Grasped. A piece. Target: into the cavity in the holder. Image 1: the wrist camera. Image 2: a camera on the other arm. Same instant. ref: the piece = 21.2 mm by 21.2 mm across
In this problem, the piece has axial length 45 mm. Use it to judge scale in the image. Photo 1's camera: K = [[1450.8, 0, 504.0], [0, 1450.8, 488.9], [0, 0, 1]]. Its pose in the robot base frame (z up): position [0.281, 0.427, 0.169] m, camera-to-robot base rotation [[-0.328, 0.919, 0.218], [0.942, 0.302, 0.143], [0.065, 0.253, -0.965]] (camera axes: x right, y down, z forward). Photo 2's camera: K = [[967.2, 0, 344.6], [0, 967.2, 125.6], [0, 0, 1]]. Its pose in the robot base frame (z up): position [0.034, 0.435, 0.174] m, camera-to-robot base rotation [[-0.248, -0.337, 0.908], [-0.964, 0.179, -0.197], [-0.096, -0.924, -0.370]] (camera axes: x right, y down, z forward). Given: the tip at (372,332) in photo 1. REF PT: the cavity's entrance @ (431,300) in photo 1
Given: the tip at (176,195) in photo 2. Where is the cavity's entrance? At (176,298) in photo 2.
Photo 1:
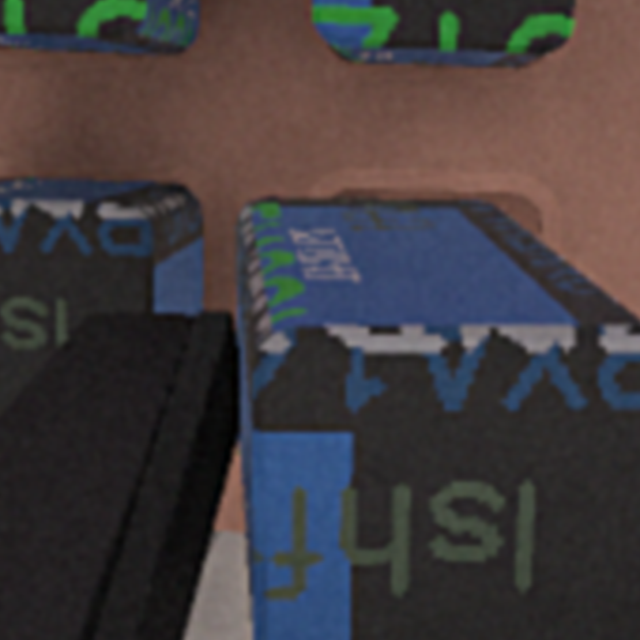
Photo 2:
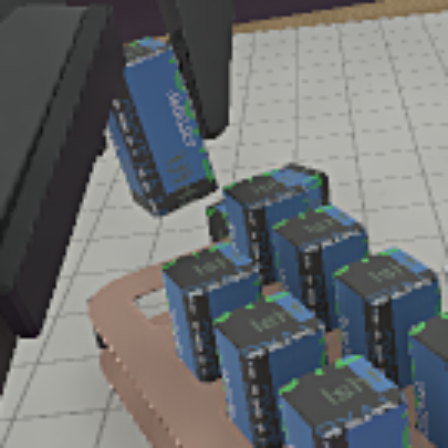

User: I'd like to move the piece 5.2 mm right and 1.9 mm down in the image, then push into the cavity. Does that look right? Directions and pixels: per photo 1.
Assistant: Not yet. Tilt the piece's back end 7.2 degrees left and 4.6 degrees up in the image, pivoting on its tip. Then make that move, and push it straight in.
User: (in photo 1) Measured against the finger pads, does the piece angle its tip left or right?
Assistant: Left
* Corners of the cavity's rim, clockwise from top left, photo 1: (323,187), (543,194), (534,408), (322,404)
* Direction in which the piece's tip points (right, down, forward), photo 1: [-0.19, -0.33, 0.93]
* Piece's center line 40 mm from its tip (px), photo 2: (132,70)
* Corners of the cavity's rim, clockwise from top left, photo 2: (130,296), (195,272), (224,300), (155,327)
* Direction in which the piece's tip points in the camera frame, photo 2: [0.24, 0.90, 0.36]
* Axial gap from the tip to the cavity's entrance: 34.1 mm
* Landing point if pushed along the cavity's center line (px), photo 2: (194,294)
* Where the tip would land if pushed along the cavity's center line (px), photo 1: (380,282)
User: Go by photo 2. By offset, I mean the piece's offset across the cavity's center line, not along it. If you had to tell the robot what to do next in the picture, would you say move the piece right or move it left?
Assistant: I'd say move it left.
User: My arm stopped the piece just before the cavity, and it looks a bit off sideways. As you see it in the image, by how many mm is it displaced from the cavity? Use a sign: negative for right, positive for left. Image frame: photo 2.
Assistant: -5.5 mm
